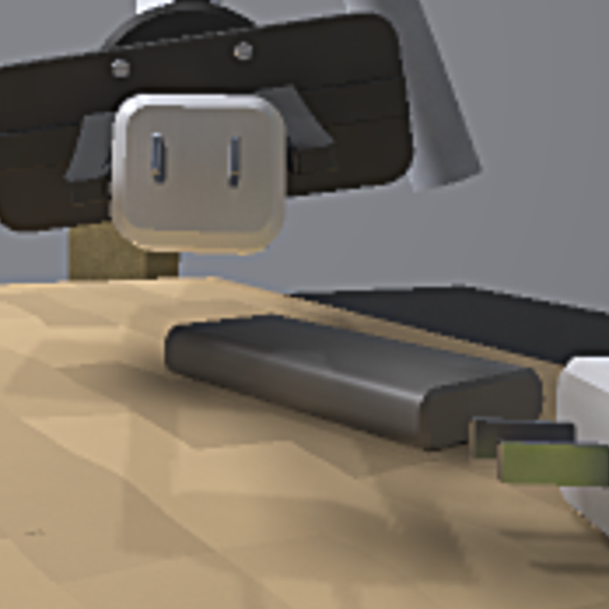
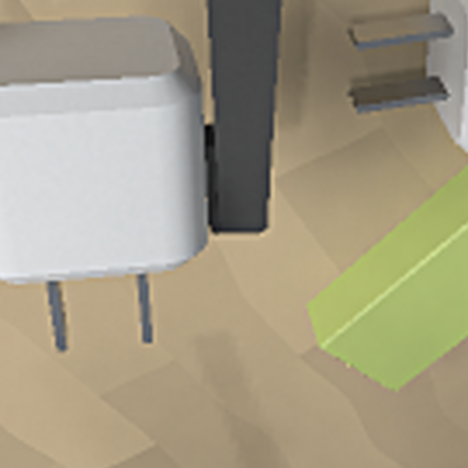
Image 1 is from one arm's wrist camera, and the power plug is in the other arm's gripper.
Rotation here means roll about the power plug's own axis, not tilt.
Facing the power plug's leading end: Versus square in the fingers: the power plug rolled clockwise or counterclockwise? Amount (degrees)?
10° clockwise
